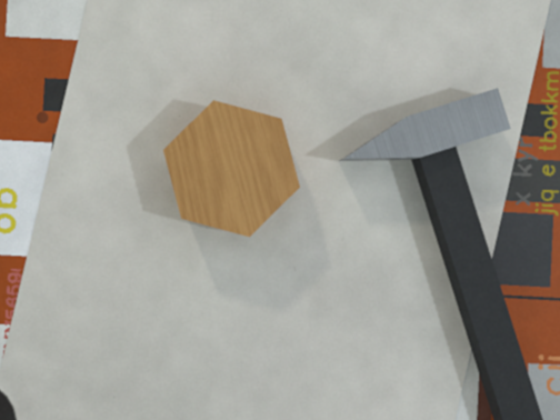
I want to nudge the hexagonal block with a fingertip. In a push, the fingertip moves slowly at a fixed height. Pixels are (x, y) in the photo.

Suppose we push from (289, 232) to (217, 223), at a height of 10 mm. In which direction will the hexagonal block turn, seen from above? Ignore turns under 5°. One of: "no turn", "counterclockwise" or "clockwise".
clockwise
